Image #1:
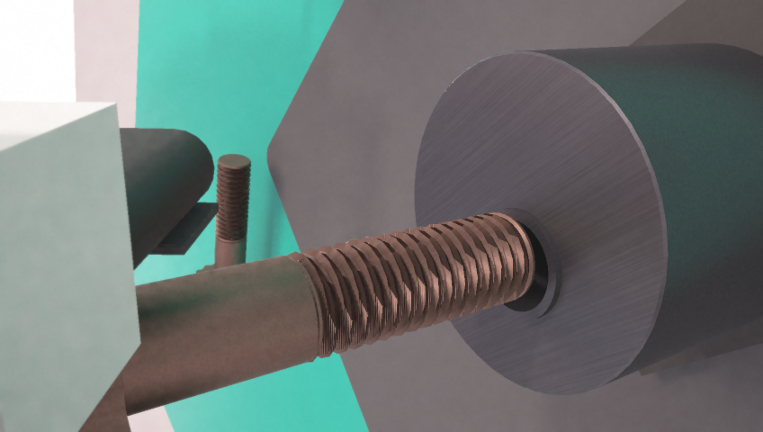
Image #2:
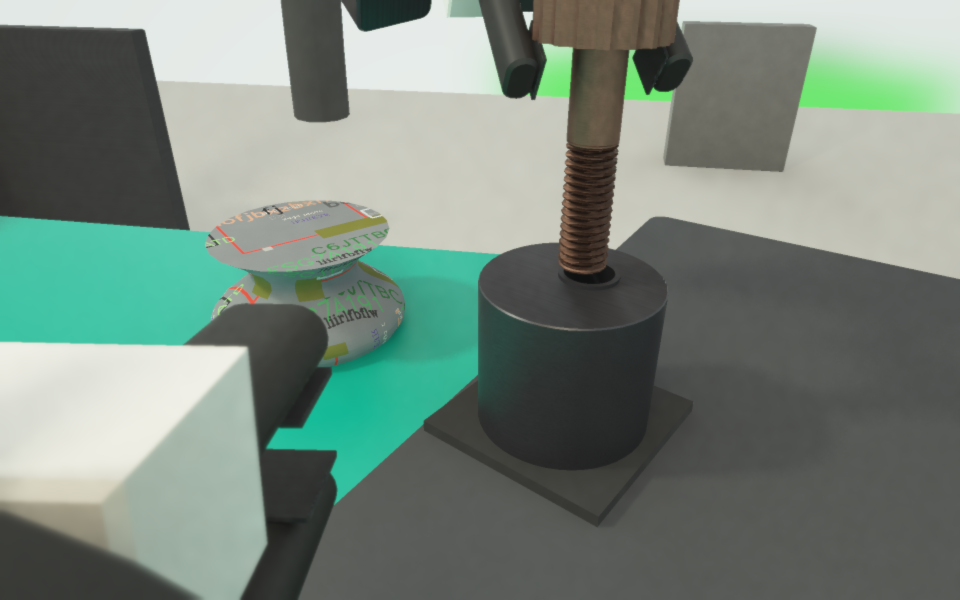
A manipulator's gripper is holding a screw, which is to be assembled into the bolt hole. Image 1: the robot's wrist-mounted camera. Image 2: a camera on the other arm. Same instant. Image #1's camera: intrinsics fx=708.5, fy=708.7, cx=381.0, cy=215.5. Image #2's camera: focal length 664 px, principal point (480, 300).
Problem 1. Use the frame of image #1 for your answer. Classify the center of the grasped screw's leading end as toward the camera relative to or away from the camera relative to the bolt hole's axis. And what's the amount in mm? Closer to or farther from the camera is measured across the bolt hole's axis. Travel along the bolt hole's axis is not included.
toward, 2.1 mm
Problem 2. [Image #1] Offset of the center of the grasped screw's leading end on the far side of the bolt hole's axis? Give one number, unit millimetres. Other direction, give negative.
-2.1
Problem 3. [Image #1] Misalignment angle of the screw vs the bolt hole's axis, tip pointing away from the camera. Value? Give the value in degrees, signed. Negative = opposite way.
0
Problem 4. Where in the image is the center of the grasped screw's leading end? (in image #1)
(504, 255)
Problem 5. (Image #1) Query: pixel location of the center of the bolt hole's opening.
(513, 265)
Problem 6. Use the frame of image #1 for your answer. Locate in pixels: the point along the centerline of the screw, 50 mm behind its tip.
(297, 307)
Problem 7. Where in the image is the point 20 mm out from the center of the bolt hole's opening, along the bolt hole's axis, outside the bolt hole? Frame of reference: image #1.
(442, 284)
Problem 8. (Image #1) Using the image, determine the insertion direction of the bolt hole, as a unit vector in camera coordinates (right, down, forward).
[0.83, -0.16, 0.54]
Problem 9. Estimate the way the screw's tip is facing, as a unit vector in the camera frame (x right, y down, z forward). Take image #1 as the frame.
[0.83, -0.16, 0.54]
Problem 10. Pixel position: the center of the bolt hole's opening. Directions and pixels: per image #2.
(589, 272)
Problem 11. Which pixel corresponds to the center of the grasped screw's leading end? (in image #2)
(581, 264)
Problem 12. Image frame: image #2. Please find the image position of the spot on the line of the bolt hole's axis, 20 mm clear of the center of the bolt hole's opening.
(593, 226)
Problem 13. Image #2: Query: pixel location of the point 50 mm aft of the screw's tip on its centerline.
(592, 141)
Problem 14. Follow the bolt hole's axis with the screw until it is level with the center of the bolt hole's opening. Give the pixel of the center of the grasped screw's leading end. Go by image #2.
(581, 272)
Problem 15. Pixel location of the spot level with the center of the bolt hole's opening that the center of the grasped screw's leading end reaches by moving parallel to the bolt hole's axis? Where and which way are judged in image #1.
(516, 252)
